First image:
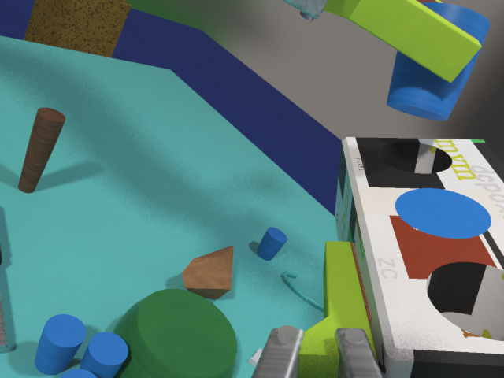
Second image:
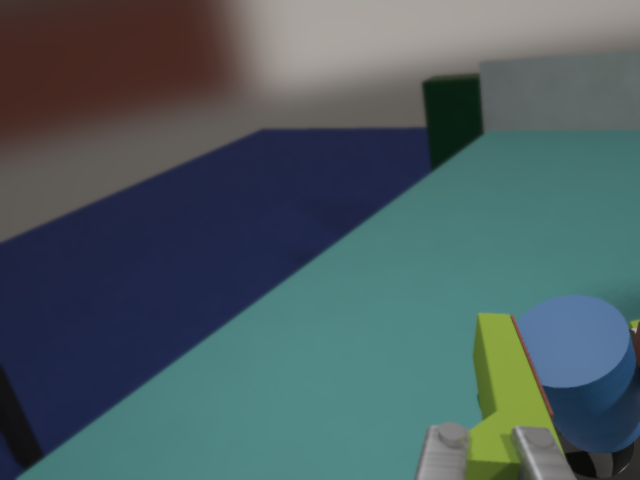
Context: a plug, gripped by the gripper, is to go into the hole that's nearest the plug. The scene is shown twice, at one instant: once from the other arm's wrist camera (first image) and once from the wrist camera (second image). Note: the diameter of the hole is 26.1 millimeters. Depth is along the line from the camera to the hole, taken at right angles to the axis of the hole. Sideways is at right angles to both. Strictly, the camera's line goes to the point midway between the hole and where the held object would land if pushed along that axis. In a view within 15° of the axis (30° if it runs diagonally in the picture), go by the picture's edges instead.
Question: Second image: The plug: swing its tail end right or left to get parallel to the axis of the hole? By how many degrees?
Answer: 26° right

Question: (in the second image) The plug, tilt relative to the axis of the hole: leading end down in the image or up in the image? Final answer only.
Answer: down

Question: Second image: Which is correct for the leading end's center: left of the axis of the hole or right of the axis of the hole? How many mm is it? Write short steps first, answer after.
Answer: Leading end at [599, 416], hole at [586, 432]
Gap along the axis ≈ 16.6 mm
Pushed straight in, it lands at [581, 438]
Its miss has a component of 7.0 px left
Scale that way ≈ 3.5 px/mm
Offset = 7.0 / 3.5 = 2.0 mm
Final answer: 2.0 mm left

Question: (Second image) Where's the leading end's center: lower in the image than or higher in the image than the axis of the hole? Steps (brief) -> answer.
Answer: Leading end at [599, 416], hole at [586, 432]
Gap along the axis ≈ 16.6 mm
Pushed straight in, it lands at [581, 438]
Its miss has a component of 6.9 px down in the image
Scale that way ≈ 3.54 px/mm
Offset = 6.9 / 3.54 = 1.9 mm
Final answer: lower
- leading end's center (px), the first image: [416, 111]
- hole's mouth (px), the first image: [414, 156]
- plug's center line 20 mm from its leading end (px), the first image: [435, 56]
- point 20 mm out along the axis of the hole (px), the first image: [424, 105]
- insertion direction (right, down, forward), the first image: [0.01, 0.86, 0.51]
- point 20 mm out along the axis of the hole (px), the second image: [609, 404]
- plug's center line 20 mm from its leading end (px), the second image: [580, 372]
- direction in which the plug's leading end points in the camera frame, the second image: [0.48, 0.71, 0.52]
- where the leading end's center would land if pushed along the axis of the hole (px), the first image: [408, 153]

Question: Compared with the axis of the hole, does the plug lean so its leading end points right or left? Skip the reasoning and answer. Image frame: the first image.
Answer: left
